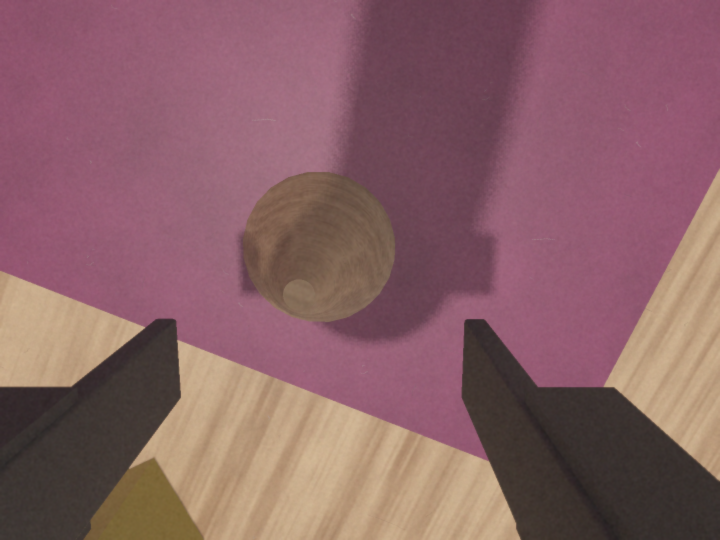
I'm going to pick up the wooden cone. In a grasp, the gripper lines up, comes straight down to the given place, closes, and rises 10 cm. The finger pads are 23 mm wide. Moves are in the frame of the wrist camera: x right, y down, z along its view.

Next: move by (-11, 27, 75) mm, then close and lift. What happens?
The fingers miss it, and close on air.

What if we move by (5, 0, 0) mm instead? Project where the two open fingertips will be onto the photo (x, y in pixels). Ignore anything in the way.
(196, 359) and (480, 359)

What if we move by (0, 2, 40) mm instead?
(217, 346) and (441, 347)

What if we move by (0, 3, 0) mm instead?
(178, 371) and (462, 371)

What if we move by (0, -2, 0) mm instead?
(178, 350) and (462, 350)

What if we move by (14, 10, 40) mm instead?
(256, 371) and (481, 371)

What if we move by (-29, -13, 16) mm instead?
(97, 307) and (355, 307)

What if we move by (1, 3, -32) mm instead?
(135, 395) and (493, 395)
